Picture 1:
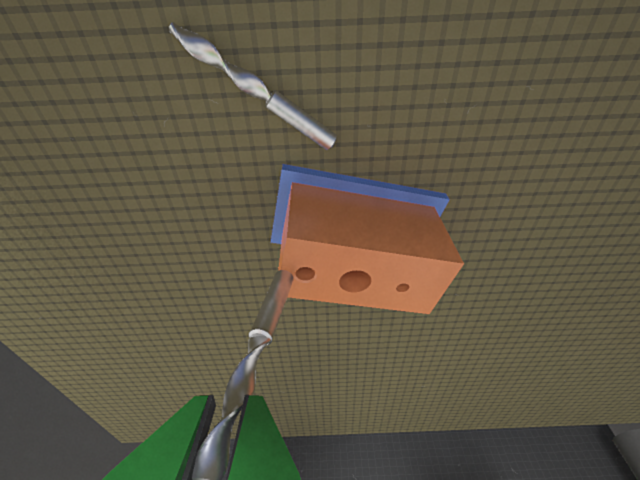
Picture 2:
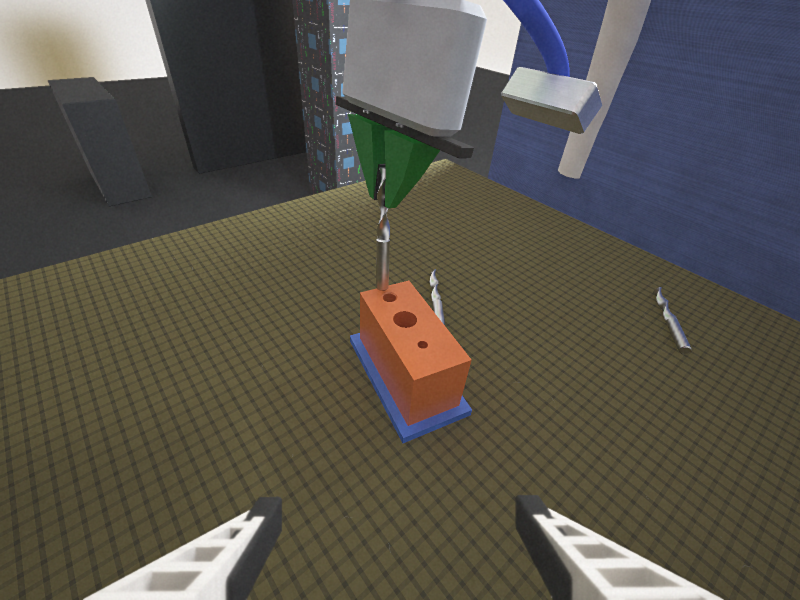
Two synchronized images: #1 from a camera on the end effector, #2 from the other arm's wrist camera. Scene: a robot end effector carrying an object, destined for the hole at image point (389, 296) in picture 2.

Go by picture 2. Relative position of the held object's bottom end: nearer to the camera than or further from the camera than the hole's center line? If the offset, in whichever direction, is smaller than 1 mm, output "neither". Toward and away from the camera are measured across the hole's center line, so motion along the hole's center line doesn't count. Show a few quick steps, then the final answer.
Picture 2: leading end at (382, 288), hole at (389, 296)
Picture 1: leading end at (284, 276), hole at (305, 275)
Let g be the gap along the axis, d the offset away from picture 2's camera, and s the offset to the right in picture 2
s ≈ -5.9 mm
In picture 2 it looks 6.2 mm out along the axis: 0.77 g + 0.64 d + 0.01 s = 6.2
In picture 1 it looks 0.6 mm out along the axis: 0.73 g - 0.4 d - 0.56 s = 0.6
Solving: g = 1.0 mm, d = 8.6 mm
=> further
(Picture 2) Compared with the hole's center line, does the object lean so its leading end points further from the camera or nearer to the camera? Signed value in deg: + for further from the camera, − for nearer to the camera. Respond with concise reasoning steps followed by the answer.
If it were straight, the object would be seen about 51° from end-on
It's seen about 64° from end-on
Its rear end leans 64 - 51 = 13° further from the camera, so its leading end points nearer to the camera
=> -13
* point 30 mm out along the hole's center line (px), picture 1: (304, 325)
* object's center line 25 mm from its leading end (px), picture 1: (270, 312)
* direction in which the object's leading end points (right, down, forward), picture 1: [0.16, -0.53, 0.83]
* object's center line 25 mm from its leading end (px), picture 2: (382, 258)
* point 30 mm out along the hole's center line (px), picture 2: (391, 264)
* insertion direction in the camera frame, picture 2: [-0.06, 0.76, 0.65]
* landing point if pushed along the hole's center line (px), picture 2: (382, 289)
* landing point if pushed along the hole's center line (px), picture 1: (284, 274)
